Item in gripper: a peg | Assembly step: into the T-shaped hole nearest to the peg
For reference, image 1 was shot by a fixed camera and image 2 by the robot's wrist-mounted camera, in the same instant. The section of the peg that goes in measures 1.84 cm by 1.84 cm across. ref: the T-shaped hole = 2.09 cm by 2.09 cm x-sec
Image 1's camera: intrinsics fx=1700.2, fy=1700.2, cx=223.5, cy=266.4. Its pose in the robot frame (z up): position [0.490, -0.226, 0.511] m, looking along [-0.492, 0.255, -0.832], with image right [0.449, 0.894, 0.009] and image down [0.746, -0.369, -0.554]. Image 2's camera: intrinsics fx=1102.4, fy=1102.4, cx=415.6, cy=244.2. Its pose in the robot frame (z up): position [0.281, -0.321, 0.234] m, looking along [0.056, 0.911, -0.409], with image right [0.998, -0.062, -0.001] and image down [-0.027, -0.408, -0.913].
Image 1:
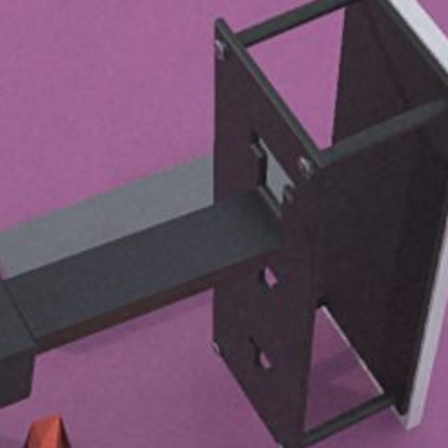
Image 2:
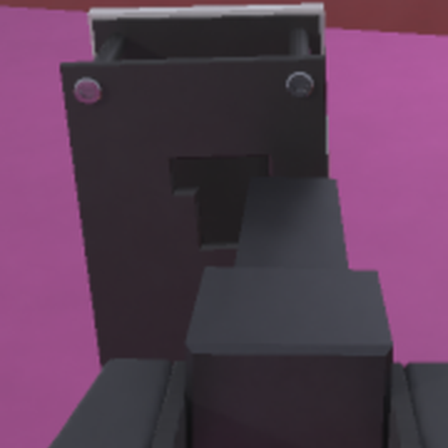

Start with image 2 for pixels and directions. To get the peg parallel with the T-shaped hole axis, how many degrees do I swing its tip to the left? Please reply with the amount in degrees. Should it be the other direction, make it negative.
1
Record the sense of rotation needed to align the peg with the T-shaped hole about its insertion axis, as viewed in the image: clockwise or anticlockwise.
anticlockwise
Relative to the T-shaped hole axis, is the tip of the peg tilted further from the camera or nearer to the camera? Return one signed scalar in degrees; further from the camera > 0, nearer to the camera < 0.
7
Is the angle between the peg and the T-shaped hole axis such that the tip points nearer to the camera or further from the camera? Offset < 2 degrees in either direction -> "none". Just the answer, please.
further
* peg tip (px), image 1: (266, 235)
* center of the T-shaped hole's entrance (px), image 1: (270, 179)
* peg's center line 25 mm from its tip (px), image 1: (183, 266)
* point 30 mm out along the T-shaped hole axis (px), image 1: (172, 222)
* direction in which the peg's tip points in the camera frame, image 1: [0.87, -0.33, 0.37]
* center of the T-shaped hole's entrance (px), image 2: (223, 203)
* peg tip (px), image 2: (292, 218)
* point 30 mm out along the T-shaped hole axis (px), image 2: (215, 259)
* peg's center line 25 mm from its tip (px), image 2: (292, 252)
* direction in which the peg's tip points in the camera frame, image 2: [-0.10, -0.29, 0.95]
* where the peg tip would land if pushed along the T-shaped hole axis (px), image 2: (292, 201)
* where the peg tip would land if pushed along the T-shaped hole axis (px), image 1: (298, 220)
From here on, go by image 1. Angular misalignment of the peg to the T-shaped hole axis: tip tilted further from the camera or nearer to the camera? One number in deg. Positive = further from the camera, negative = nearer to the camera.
6
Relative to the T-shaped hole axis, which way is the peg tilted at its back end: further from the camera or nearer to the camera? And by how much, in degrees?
6 degrees nearer
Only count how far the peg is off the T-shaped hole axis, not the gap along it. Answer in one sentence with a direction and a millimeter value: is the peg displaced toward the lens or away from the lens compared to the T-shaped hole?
It is displaced 7.8 mm toward the lens.
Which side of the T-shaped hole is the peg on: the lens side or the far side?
the lens side
